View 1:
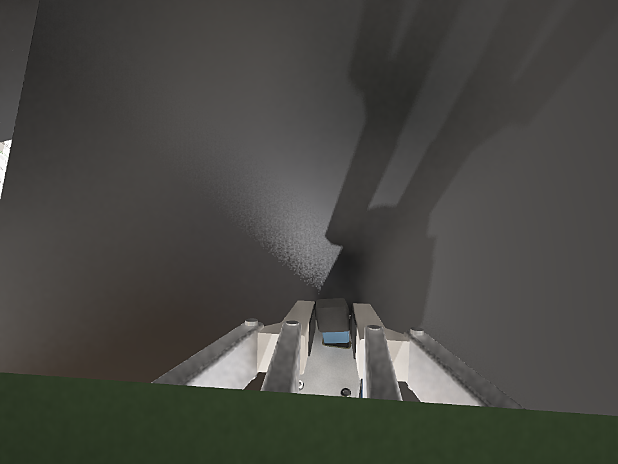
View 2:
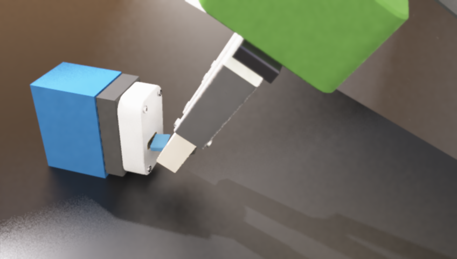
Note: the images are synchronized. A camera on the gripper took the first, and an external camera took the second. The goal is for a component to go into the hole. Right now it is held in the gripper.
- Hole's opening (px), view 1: (336, 342)
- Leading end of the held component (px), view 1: (336, 339)
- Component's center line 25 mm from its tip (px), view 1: (331, 307)
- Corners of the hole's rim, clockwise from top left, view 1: (324, 337), (350, 341), (349, 348), (322, 344)
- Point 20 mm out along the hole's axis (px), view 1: (336, 314)
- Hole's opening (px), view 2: (152, 140)
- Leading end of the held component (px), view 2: (153, 142)
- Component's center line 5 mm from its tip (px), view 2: (161, 142)
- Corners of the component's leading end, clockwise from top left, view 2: (156, 133), (157, 137), (151, 151), (149, 146)
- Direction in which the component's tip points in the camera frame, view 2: [-0.98, -0.05, 0.17]
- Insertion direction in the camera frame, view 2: [-0.97, -0.18, 0.18]
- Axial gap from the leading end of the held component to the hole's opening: 0.9 mm
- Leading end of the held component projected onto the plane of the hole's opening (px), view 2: (152, 141)
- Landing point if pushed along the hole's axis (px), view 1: (336, 341)
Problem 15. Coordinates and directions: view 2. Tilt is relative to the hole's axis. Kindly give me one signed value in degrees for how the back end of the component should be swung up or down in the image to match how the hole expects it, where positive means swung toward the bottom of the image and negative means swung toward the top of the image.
+8°
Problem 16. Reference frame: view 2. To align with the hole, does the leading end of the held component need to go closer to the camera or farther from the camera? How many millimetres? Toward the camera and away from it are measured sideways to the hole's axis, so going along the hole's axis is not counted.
Closer, 0.9 mm
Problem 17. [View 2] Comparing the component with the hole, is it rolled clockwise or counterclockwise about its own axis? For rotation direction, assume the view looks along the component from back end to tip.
Counterclockwise
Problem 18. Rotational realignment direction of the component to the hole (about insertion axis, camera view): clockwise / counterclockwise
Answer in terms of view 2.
clockwise
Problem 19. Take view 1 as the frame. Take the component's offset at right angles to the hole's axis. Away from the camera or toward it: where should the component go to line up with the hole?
Toward it
